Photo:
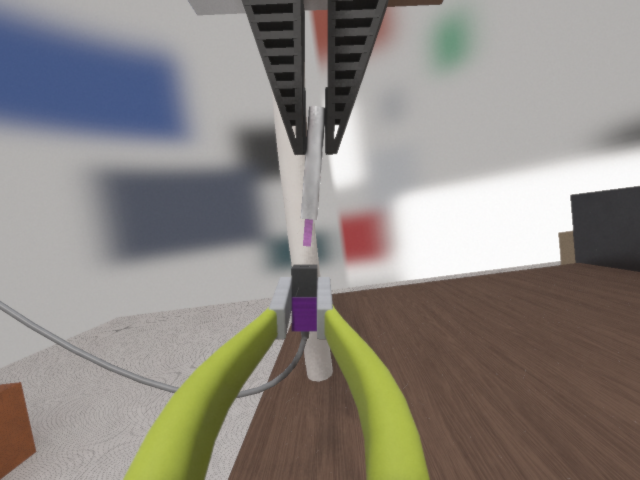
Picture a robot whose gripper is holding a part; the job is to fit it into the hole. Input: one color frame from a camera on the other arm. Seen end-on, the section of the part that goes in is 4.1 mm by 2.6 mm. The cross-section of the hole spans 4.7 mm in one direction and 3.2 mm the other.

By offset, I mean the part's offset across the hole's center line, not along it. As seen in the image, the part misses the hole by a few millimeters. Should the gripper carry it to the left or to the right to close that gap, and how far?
To the left, 1 mm

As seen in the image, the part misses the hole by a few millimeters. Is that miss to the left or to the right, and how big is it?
To the right, 1 mm

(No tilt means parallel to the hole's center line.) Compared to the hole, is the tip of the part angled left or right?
Left.
